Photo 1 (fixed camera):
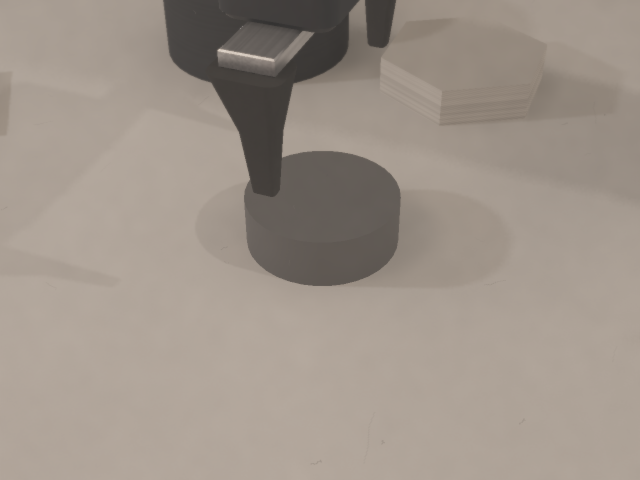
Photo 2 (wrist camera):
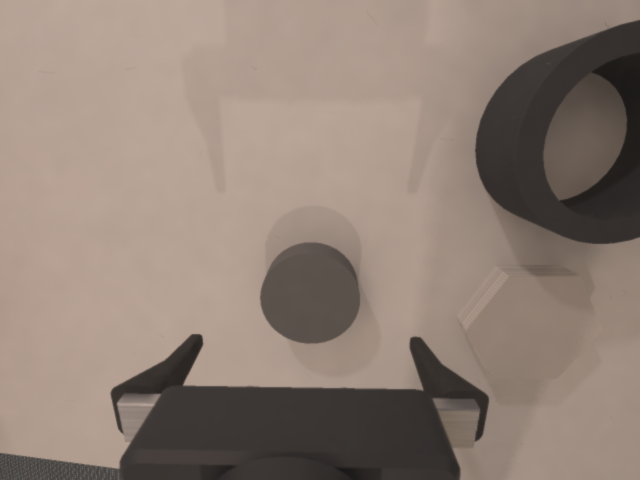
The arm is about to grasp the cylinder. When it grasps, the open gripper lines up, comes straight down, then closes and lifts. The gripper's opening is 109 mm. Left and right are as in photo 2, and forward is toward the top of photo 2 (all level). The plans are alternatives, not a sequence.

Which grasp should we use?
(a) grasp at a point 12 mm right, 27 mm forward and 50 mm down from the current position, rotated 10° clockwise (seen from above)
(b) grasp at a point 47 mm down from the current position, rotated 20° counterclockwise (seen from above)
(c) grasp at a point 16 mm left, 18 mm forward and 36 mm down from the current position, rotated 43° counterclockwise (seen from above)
(b)

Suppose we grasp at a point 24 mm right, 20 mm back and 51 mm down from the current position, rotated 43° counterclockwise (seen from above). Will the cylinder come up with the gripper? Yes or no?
No

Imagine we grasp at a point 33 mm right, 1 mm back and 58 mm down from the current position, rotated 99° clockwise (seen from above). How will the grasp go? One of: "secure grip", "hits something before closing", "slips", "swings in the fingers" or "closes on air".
slips

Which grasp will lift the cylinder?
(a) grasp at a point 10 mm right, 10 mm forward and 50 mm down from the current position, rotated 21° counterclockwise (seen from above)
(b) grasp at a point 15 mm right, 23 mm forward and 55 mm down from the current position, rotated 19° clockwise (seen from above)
(a)
